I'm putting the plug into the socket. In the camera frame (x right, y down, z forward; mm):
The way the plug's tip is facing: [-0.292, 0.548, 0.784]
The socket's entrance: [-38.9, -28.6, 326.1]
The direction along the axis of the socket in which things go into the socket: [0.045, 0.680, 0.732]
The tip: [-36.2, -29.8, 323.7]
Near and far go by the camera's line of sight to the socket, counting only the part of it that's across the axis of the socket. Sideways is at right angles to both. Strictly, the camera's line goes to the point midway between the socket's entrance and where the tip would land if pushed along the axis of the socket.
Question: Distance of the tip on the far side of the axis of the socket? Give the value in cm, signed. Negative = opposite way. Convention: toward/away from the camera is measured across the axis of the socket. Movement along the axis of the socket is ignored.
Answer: -0.1

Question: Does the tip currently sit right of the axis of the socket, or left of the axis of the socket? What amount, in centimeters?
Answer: Right, 0.3 cm

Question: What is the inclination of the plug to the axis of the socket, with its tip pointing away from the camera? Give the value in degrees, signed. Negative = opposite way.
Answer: 12

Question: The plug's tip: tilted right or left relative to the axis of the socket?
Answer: Left
